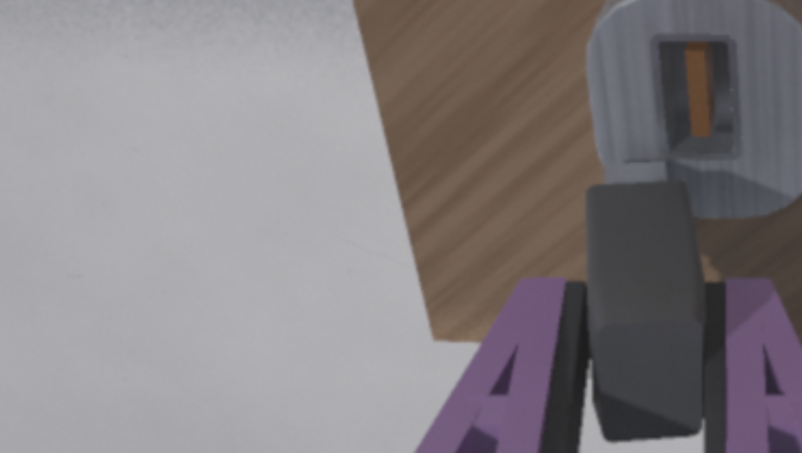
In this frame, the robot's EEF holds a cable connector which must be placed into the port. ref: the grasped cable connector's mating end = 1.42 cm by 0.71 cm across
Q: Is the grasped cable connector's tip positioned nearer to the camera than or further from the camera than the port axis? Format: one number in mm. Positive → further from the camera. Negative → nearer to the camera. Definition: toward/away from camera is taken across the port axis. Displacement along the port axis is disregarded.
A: 16.2

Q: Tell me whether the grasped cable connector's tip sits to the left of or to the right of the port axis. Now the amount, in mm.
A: 3.4 mm left

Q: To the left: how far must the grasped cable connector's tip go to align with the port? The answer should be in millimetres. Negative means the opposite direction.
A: -3.4

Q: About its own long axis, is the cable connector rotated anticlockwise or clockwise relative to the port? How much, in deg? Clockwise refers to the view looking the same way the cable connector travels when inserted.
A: 4° clockwise

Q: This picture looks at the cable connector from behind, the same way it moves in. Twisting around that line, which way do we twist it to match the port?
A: Counterclockwise.

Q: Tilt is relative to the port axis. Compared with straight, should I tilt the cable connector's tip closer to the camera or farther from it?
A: Closer to the camera.

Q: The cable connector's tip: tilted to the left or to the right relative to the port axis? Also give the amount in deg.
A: 11° left

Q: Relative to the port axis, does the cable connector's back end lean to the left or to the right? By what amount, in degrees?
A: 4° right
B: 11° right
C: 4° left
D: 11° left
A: B

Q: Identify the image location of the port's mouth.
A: (697, 98)

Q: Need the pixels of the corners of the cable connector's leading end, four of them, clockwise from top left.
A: (603, 163), (665, 160), (666, 265), (607, 268)

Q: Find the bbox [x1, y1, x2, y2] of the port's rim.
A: [657, 40, 734, 153]

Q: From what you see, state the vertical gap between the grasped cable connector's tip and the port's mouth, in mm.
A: 2.8

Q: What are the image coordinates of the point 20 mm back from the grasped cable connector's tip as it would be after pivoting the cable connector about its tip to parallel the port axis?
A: (602, 336)

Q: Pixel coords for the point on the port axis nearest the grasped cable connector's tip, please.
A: (693, 112)

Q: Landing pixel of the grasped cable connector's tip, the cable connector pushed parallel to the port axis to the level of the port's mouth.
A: (639, 200)
